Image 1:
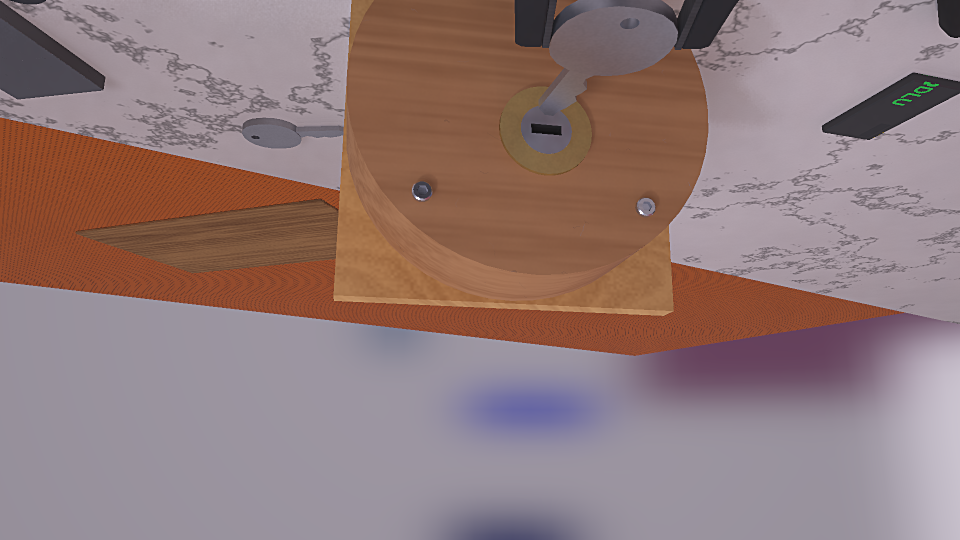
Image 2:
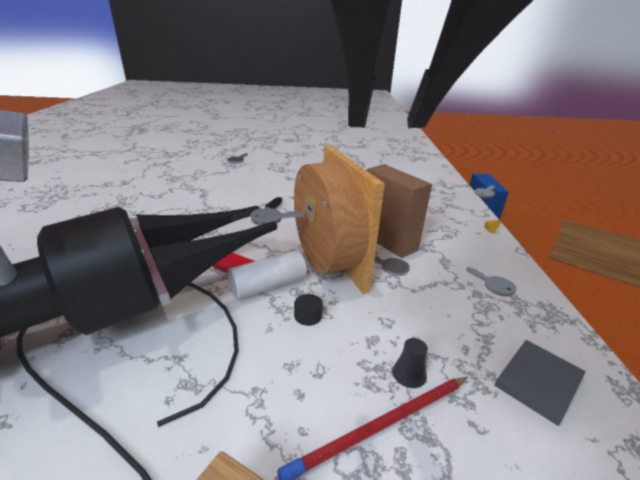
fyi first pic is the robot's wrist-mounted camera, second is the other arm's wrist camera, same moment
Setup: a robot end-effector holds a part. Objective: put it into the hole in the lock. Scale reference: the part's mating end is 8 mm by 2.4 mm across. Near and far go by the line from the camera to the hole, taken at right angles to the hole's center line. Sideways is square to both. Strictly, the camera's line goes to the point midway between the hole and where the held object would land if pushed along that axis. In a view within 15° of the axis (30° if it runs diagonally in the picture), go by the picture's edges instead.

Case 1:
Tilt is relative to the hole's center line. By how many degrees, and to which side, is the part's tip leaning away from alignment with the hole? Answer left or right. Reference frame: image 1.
6 degrees, left

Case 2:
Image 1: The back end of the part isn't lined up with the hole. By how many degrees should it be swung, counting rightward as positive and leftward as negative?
-6°

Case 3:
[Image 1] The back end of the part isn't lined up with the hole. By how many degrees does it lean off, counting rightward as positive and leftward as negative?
+6°

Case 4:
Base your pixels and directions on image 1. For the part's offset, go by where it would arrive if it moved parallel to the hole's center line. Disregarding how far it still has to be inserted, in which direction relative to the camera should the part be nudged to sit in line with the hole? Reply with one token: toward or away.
toward

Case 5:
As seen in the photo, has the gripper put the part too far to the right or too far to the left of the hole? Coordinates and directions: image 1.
It has put it too far to the left.

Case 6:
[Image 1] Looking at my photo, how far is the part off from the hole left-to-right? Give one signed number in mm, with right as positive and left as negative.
-2 mm
